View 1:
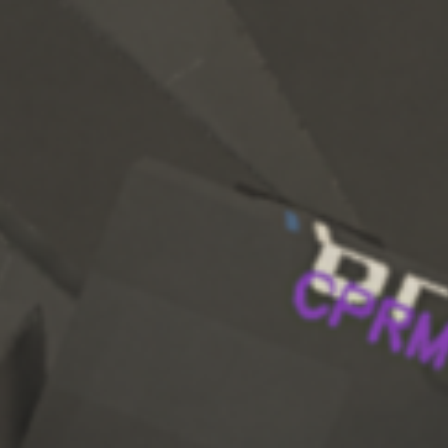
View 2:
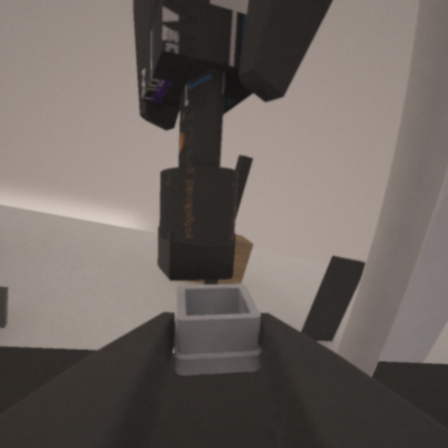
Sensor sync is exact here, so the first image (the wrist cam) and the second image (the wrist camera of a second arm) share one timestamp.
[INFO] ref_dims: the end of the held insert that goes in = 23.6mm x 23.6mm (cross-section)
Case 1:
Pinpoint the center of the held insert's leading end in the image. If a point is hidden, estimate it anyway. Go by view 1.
(279, 278)
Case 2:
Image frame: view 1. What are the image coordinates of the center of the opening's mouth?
(261, 325)
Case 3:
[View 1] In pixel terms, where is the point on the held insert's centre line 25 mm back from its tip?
(279, 310)
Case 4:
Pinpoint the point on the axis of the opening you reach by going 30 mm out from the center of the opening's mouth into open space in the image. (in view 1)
(241, 342)
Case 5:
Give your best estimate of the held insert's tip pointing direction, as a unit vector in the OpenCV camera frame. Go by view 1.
[0.02, -0.06, 1.00]
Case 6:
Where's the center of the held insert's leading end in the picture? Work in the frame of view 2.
(192, 273)
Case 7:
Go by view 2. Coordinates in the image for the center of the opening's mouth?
(215, 299)
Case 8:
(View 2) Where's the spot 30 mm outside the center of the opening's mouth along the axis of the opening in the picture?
(216, 227)
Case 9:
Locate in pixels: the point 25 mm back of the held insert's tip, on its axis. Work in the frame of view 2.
(195, 207)
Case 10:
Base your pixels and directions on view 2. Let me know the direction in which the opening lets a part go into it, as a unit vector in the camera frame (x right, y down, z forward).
[-0.01, 0.93, 0.36]
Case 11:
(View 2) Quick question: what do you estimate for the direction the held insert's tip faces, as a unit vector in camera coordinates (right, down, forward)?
[-0.05, 0.97, 0.22]
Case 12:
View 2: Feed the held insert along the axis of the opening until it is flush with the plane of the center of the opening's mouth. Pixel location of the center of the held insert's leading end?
(193, 302)
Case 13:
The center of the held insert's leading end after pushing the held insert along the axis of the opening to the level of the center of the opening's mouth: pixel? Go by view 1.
(285, 275)
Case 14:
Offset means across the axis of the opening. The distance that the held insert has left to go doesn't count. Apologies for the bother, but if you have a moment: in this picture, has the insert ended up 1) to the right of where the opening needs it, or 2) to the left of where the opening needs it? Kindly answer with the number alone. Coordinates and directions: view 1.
1
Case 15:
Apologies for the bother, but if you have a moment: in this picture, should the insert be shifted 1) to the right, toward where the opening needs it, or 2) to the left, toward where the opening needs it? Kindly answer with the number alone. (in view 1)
2
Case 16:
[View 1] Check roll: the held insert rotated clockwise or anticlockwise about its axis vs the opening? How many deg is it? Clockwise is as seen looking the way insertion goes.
13 deg anticlockwise
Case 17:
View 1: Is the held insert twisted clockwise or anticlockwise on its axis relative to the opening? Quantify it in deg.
13 deg anticlockwise
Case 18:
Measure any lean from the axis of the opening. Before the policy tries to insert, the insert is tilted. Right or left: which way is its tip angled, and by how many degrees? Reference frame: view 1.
Left, 5 degrees
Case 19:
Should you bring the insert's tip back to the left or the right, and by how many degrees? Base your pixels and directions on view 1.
The right, 5°
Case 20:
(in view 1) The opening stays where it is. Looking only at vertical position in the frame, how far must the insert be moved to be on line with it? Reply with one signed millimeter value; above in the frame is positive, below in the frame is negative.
-8 mm
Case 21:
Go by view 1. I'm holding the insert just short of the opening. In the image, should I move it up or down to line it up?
down
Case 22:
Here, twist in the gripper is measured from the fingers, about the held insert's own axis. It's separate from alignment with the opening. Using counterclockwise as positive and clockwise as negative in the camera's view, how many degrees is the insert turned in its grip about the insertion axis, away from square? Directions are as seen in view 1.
-21°
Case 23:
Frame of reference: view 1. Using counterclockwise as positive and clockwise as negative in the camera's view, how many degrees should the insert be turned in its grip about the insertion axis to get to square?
+21°
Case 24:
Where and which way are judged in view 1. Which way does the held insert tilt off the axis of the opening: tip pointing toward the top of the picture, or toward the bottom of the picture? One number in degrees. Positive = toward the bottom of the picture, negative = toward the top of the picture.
-7
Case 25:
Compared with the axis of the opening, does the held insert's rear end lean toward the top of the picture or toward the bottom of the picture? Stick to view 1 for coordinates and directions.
Down
